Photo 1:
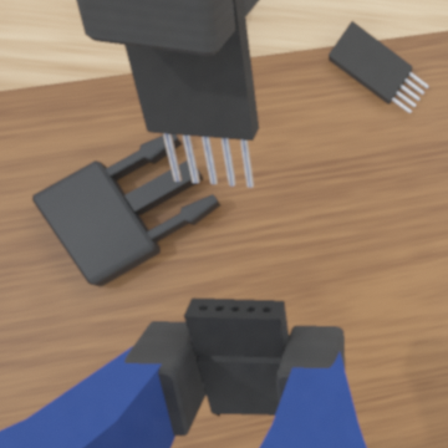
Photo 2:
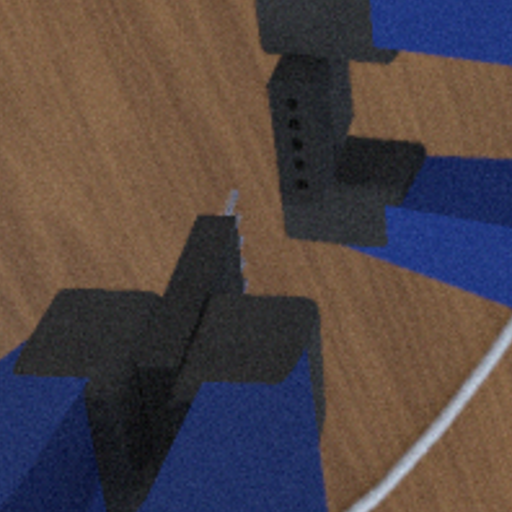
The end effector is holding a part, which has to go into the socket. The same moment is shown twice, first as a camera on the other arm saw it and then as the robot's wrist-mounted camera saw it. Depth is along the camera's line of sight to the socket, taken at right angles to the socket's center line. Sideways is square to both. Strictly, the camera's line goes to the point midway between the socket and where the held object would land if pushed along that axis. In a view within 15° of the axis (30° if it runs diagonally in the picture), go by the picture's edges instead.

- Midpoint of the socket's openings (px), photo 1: (235,308)
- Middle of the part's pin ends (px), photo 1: (214,182)
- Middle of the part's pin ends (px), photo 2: (238,238)
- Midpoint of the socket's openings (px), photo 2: (296,145)
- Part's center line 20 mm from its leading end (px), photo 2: (197,352)
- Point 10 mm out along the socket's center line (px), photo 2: (278,188)
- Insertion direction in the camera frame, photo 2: [0.04, -0.62, 0.78]
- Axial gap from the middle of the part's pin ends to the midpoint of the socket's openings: 21 mm
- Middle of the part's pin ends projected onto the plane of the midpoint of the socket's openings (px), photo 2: (279,144)
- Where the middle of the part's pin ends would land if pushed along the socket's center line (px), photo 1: (237,301)
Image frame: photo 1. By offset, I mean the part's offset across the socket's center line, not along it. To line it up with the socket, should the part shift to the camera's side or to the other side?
the camera's side
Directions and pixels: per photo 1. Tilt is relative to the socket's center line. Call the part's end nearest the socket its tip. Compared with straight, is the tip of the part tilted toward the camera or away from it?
The tip is tilted 3° away from the camera.
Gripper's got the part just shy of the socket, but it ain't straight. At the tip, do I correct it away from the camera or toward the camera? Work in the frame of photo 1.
Toward
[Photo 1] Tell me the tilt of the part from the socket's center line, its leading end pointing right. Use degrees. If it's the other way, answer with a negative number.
0
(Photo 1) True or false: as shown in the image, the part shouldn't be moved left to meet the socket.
False
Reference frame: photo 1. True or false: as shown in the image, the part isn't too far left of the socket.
True
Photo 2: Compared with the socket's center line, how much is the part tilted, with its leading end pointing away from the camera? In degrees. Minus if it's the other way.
2
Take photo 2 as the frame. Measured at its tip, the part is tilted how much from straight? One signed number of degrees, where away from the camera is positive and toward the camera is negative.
+2°
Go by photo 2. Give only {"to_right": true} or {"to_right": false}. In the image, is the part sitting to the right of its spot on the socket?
{"to_right": false}
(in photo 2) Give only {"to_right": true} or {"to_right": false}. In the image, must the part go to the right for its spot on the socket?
{"to_right": true}
